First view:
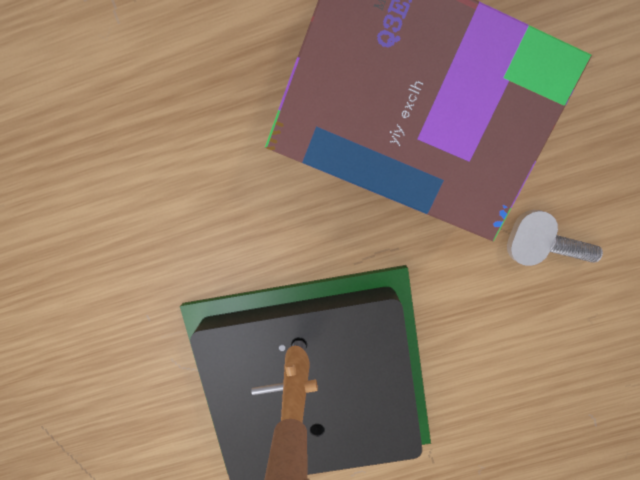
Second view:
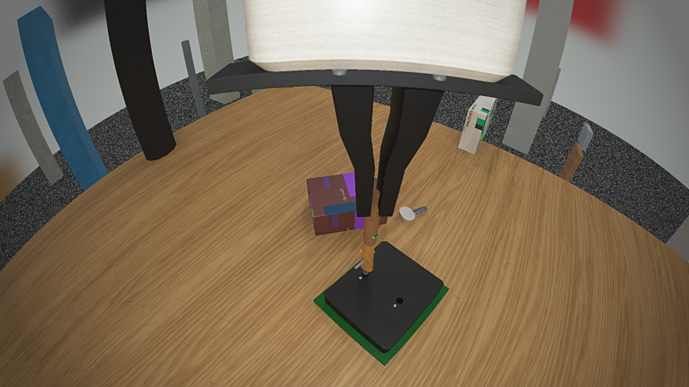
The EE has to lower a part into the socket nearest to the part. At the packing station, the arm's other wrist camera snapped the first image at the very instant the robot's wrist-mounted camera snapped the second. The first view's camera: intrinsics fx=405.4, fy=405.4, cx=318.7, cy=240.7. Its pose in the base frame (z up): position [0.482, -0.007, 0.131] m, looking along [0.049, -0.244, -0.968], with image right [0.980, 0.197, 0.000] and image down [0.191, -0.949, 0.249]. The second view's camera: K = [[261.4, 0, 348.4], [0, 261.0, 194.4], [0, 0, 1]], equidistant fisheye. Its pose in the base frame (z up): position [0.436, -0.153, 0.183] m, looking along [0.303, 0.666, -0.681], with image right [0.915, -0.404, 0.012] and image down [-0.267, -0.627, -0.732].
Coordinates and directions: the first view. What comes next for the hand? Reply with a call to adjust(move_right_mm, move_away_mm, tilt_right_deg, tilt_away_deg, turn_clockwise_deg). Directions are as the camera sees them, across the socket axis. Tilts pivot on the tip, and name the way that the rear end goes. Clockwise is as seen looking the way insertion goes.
adjust(0.0, 0.0, 0, 0, 0)
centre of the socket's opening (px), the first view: [299, 344]
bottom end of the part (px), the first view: [298, 346]
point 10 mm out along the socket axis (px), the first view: [297, 361]
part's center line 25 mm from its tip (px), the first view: [294, 395]
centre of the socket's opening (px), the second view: [365, 273]
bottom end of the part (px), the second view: [365, 272]
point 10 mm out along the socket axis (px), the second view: [366, 266]
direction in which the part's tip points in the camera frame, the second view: [-0.01, 0.73, 0.68]
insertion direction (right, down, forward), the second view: [-0.01, 0.73, 0.68]
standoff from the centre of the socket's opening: 0.12 cm
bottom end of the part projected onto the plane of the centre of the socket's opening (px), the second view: [365, 273]
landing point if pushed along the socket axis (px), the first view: [299, 344]
